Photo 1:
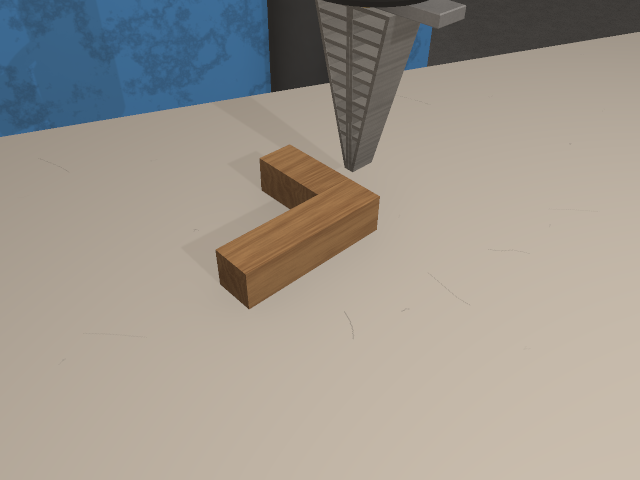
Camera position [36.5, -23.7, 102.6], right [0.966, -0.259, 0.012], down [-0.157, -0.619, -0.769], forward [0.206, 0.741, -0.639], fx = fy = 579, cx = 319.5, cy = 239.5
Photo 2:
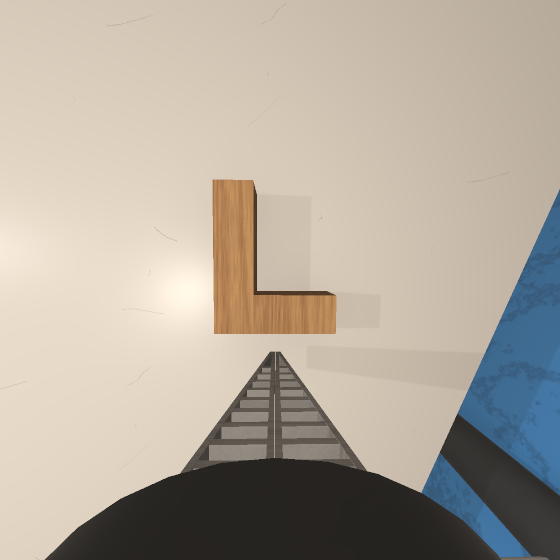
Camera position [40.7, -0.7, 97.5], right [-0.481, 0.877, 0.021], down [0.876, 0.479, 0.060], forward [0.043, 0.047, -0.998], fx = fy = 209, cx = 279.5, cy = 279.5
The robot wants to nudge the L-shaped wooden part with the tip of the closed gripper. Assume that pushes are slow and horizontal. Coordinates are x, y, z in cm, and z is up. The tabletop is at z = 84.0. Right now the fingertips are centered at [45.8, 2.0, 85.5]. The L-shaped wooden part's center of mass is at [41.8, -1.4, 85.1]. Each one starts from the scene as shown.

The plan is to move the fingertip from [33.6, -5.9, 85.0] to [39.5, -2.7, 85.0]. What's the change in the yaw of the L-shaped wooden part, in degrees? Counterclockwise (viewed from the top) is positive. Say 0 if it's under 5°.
0

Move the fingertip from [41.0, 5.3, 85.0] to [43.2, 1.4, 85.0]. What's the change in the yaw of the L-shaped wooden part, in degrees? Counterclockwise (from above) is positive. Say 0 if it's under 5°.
-14

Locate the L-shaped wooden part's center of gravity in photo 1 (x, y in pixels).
[302, 217]

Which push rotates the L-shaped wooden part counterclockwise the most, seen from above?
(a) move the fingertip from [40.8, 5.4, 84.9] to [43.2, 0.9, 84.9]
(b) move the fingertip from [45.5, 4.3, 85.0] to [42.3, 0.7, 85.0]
(b)

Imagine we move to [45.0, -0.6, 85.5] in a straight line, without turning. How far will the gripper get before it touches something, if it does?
About 1.8 cm

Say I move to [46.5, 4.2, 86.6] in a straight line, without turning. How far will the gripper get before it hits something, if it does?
All the way

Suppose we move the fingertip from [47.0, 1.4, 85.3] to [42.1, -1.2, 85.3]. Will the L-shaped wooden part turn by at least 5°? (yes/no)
no

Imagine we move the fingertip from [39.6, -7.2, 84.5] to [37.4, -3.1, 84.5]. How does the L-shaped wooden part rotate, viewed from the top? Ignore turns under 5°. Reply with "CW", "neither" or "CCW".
CW

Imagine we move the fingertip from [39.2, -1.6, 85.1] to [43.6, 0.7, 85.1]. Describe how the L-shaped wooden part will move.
It slides, and turns clockwise by about 10° (seen from above).

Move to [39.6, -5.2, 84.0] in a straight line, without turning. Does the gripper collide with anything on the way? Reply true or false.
true

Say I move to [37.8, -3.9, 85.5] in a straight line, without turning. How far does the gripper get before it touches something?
About 1.3 cm
